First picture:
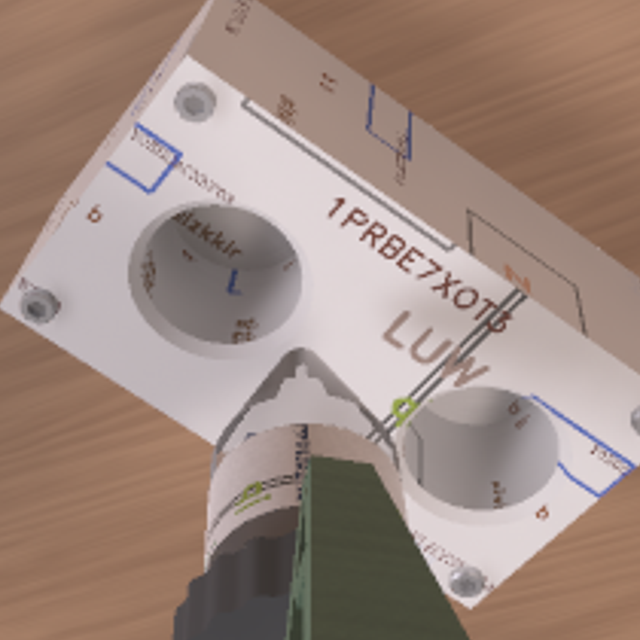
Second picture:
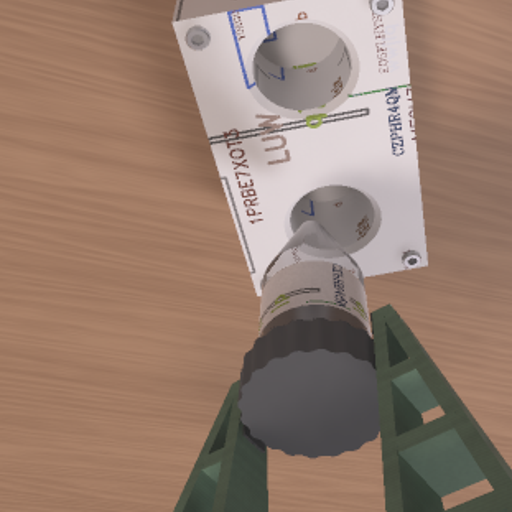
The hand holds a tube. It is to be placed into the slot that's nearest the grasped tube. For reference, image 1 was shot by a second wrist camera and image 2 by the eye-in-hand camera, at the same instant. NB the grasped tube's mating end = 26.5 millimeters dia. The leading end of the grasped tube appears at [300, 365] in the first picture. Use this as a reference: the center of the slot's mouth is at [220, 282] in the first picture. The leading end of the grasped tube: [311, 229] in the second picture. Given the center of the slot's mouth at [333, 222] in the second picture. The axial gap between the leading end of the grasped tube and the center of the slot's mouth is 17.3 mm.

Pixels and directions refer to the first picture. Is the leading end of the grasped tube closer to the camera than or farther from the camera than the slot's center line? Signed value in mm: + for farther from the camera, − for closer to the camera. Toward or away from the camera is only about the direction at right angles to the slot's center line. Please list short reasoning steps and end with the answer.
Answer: The first picture: tip at [300, 365], slot at [220, 282]
The second picture: tip at [311, 229], slot at [333, 222]
Let g be the gap along the axis, d the offset away from the first picture's camera, and s the offset to the right in the first picture
s ≈ 15.9 mm
In the first picture it looks 8.9 mm out along the axis: 0.54 g + 0.84 d - 0.06 s = 8.9
In the second picture it looks 1.0 mm out along the axis: 0.68 g - 0.33 d - 0.66 s = 1.0
Solving: g = 17.2 mm, d = 0.7 mm
=> 0.7

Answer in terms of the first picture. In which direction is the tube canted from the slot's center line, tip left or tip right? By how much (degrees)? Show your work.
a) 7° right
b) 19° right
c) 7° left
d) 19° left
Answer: Tip at [300, 365]
20 mm back along its center line: [304, 450]
If it were straight, that would be at [287, 446]
The difference has a component of 16.8 px right
At about 6.97 px/mm, that's 16.8 / 6.97 = 2.4 mm
Its tail end leans asin(2.4 / 20) = 7° that way, so its tip points left
=> c

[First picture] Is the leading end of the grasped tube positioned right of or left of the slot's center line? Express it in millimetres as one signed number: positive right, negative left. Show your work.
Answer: Tip at [300, 365], slot at [220, 282]
Gap along the axis ≈ 17.3 mm
Pushed straight in, it lands at [310, 305]
Its miss has a component of 93.3 px right
Scale that way ≈ 5.86 px/mm
Offset = 93.3 / 5.86 = 15.9 mm
=> 15.9
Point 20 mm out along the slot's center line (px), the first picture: [200, 350]
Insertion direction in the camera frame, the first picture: [0.10, -0.43, 0.90]
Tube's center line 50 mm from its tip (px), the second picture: [315, 364]
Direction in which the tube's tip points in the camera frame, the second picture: [-0.01, -0.46, 0.89]
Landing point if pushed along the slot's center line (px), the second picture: [306, 191]

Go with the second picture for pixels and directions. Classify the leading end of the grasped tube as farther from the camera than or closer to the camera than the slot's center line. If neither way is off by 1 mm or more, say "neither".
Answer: Closer
